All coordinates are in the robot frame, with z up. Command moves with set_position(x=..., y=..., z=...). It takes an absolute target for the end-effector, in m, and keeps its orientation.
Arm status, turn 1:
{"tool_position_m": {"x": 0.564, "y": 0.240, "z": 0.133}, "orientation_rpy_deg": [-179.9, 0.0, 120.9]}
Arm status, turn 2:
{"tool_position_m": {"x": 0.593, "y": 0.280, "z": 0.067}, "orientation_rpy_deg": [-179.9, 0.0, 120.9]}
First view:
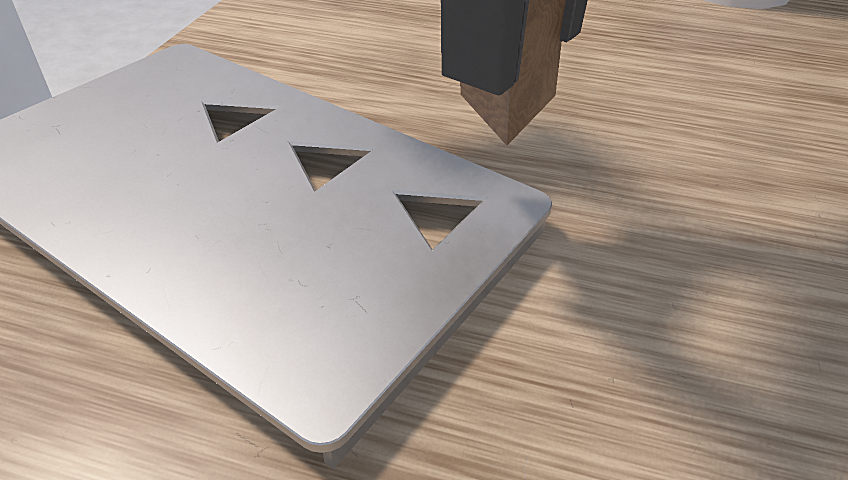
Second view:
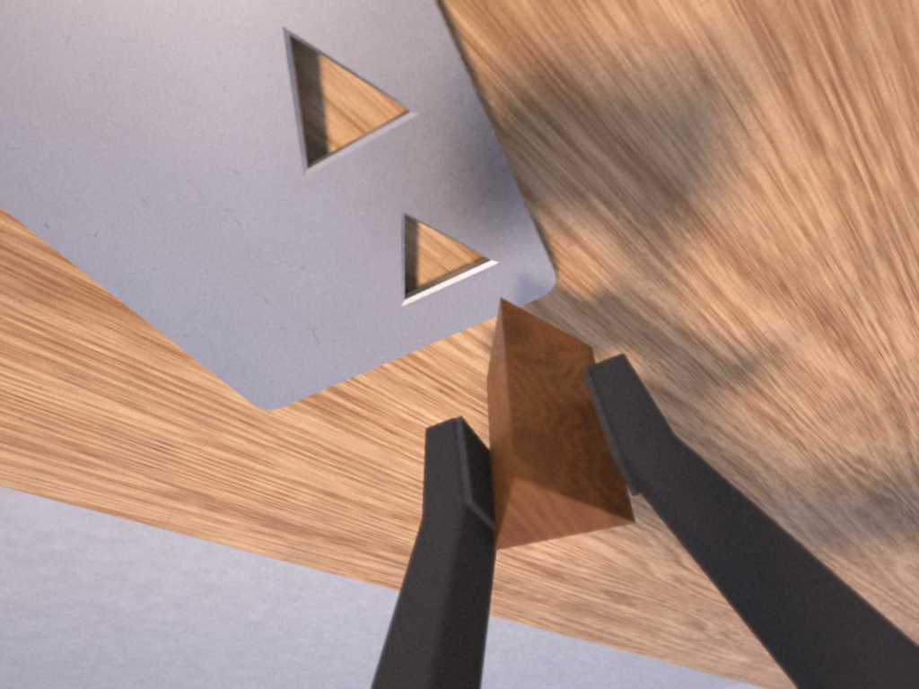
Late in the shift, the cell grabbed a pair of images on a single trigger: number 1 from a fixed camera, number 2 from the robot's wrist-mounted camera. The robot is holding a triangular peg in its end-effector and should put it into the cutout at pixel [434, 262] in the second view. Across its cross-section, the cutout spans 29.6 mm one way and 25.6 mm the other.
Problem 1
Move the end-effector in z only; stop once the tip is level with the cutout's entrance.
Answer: set_position(x=0.593, y=0.280, z=0.034)
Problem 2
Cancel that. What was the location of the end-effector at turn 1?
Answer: {"x": 0.564, "y": 0.240, "z": 0.133}
